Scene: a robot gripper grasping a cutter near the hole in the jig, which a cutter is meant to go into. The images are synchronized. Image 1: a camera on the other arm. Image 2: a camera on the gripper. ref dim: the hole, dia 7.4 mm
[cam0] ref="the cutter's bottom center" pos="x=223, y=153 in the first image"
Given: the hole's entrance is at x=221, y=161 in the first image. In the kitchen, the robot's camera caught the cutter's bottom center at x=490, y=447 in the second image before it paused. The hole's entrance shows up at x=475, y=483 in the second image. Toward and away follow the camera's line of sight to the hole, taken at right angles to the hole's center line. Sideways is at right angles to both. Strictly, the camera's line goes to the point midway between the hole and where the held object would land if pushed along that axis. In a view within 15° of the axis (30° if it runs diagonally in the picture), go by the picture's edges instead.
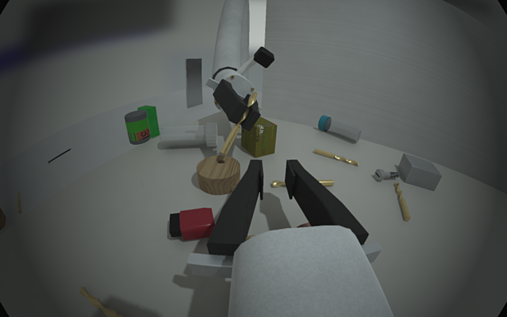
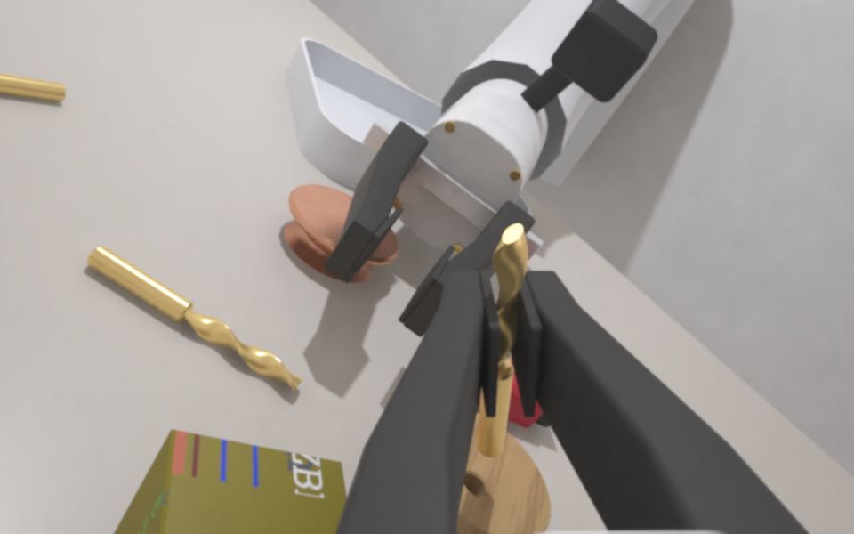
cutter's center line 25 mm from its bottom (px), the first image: x=234, y=131
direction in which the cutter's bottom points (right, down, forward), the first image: [-0.48, 0.87, 0.13]
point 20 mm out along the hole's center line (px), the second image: x=518, y=435
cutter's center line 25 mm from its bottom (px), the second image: x=496, y=385
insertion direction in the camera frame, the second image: [-0.52, 0.75, 0.41]
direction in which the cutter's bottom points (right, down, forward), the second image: [0.00, 0.77, 0.64]
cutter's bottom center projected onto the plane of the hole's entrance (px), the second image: x=467, y=472
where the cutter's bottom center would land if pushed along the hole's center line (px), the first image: x=223, y=162
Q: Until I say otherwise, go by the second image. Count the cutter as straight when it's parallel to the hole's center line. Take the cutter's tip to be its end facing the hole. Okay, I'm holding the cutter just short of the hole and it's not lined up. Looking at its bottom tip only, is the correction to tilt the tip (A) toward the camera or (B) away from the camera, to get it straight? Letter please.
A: A
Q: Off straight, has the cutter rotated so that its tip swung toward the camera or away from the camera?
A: Away from the camera
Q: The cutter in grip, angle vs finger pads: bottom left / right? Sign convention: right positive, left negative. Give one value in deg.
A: 0
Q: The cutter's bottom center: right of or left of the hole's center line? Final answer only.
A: left
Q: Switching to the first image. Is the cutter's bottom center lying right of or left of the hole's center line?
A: right
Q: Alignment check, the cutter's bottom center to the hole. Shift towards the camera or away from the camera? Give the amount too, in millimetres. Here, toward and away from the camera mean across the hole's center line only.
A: 2.6 mm away
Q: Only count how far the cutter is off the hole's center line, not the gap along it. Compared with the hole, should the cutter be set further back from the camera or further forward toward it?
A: Further back
